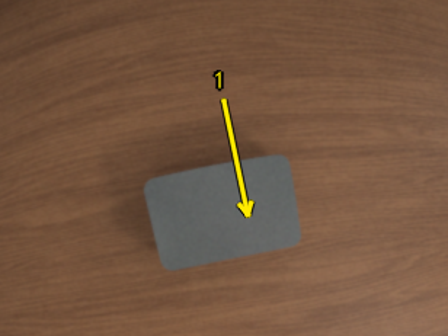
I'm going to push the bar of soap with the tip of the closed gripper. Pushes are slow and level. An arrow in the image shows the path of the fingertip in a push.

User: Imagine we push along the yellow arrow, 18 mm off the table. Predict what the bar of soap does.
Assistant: It slides, and turns clockwise by about 30° (seen from above).
